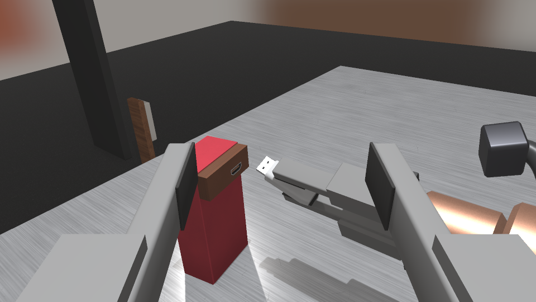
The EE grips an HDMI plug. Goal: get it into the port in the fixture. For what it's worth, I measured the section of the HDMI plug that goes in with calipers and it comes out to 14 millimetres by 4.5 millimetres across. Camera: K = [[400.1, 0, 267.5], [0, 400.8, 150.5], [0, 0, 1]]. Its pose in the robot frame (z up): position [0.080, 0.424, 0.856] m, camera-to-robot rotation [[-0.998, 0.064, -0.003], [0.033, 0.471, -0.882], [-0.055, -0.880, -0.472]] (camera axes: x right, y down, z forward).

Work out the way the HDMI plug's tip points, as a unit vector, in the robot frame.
[0.78, -0.48, 0.39]

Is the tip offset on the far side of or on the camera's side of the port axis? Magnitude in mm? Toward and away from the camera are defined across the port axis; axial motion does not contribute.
6 mm to the camera's side

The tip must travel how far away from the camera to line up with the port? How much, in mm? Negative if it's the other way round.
6

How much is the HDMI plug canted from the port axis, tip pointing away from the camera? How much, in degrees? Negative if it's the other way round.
-13.0

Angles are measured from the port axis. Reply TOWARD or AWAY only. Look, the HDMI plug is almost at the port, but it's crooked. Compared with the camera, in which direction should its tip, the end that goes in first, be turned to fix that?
AWAY

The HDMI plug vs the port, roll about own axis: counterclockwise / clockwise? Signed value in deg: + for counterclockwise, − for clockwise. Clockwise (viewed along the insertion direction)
23.4

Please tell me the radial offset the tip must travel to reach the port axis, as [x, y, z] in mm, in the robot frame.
[0.1, 0.1, -10.9]

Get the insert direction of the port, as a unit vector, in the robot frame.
[0.86, -0.51, 0.00]

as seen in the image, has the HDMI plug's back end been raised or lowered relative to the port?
it's been lowered.

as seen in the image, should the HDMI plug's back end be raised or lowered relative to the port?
it should be raised.

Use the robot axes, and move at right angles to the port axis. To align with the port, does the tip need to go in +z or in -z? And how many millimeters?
11 mm -z
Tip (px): (261, 163)
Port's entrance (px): (236, 169)
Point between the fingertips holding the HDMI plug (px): (283, 178)
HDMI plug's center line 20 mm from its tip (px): (282, 177)
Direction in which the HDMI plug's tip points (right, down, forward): [-0.82, -0.52, 0.24]
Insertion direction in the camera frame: [-0.87, -0.19, 0.45]
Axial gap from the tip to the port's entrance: 24 mm
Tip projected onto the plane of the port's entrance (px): (235, 157)
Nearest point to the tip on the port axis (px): (261, 175)
